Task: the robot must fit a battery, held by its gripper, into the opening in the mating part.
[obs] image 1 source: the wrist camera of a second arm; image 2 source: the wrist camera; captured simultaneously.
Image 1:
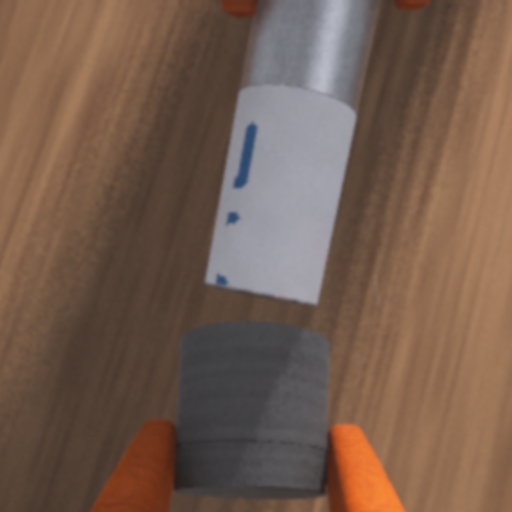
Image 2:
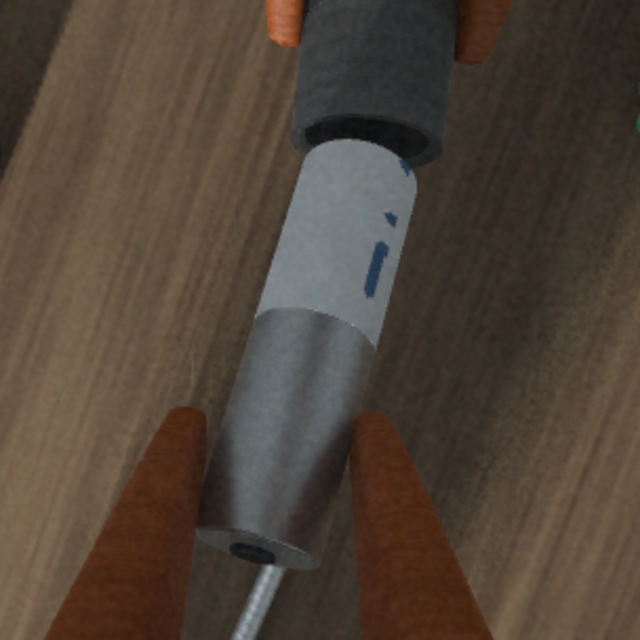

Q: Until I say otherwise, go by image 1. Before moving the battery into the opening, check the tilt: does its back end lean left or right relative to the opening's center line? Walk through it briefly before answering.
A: Tip at (260, 296)
30 mm back along its center line: (293, 125)
If it were straight, that would be at (265, 143)
The difference has a component of 26.8 px right
At about 5.46 px/mm, that's 26.8 / 5.46 = 4.9 mm
Its back end leans asin(4.9 / 30) = 9° that way, so its tip points left
Answer: Right
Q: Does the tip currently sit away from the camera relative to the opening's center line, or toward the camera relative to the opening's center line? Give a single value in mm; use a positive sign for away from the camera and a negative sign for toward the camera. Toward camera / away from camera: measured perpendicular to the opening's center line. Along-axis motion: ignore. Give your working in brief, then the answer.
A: Image 1: tip at (260, 296), opening at (254, 344)
Image 2: tip at (359, 178), opening at (366, 145)
Let g be the gap along the axis, d the offset away from image 1's camera, and s the offset to the right in image 1
s ≈ 0.8 mm
In image 1 it looks 8.9 mm out along the axis: 0.96 g - 0.28 d = 8.9
In image 2 it looks 5.7 mm out along the axis: 0.94 g + 0.34 d - 0.02 s = 5.7
Solving: g = 7.8 mm, d = -4.9 mm
Answer: -4.9
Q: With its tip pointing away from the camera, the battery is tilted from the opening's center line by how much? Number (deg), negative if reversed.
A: 18
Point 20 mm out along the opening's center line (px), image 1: (257, 243)
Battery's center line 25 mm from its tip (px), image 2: (325, 298)
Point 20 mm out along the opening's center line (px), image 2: (354, 253)
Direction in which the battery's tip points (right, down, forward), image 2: [0.27, -0.92, 0.30]
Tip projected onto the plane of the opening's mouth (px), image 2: (364, 135)
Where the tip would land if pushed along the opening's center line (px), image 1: (259, 337)
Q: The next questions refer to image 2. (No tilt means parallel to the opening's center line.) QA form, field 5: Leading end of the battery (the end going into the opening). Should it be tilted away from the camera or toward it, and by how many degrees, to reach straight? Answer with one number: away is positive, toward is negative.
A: -19°
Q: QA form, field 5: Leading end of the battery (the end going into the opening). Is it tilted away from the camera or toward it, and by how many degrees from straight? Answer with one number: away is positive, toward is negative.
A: 19°
